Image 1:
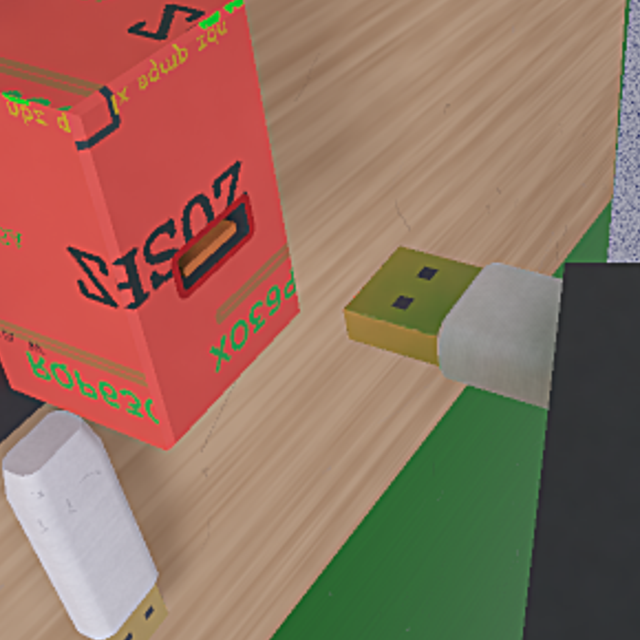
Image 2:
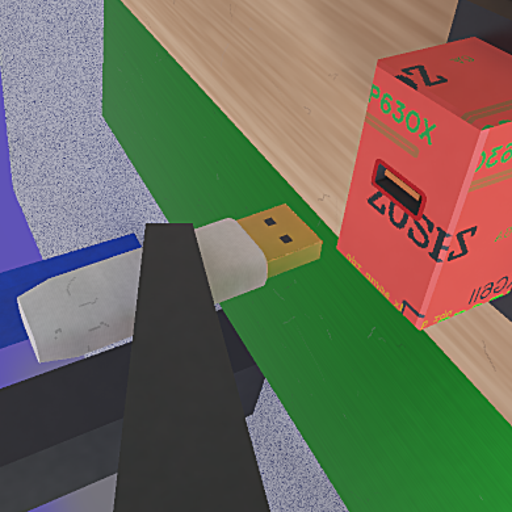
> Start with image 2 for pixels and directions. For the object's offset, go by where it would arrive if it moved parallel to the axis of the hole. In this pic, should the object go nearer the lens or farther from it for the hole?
Nearer
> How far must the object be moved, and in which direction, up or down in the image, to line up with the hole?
1.8 mm up
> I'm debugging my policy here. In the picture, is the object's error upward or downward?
Downward
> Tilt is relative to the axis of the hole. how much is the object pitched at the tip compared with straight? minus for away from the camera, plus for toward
+2°
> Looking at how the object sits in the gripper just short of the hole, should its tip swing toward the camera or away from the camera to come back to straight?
Its tip should swing 2° away from the camera.
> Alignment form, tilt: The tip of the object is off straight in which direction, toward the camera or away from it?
The tip is off straight by 2° toward the camera.
